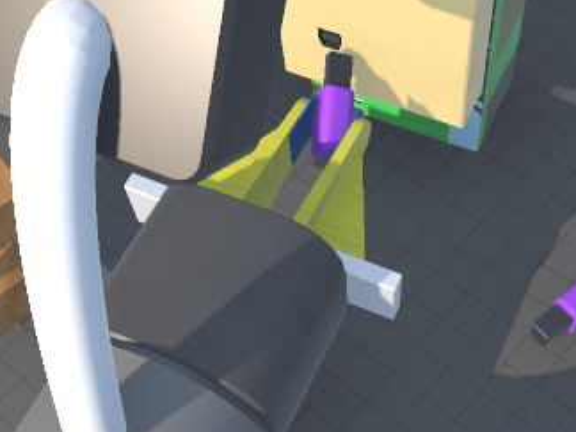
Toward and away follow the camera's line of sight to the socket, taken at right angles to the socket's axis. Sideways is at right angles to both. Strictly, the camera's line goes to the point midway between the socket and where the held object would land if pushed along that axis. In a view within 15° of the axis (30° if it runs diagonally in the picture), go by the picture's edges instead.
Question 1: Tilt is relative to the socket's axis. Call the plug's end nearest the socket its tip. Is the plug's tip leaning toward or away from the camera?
It's leaning toward the camera.
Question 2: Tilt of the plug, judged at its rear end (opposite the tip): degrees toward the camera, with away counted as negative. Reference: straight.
-15°
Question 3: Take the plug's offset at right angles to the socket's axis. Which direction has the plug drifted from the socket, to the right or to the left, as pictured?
It has drifted to the right.
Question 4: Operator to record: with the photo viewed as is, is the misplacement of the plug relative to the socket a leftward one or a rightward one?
Rightward
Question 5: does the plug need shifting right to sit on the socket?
no
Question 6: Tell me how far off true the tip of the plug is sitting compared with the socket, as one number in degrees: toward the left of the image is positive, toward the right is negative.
26°
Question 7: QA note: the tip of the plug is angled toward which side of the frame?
Left
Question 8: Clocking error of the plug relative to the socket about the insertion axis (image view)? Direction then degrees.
CW 32 deg
